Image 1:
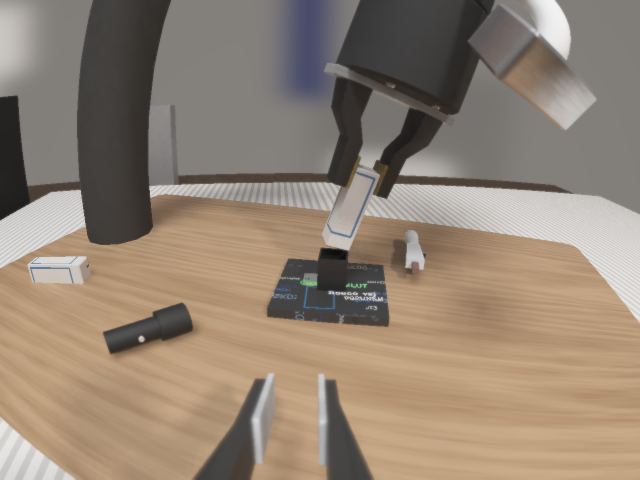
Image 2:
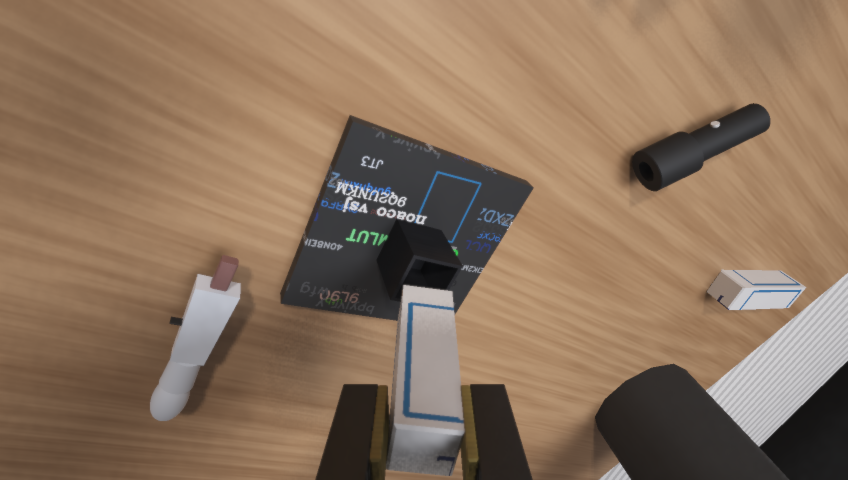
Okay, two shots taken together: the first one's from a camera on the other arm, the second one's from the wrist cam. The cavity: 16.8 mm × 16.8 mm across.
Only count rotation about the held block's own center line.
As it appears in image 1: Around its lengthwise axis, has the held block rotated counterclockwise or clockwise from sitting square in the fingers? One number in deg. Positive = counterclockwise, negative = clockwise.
-9

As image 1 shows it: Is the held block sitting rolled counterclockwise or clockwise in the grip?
clockwise
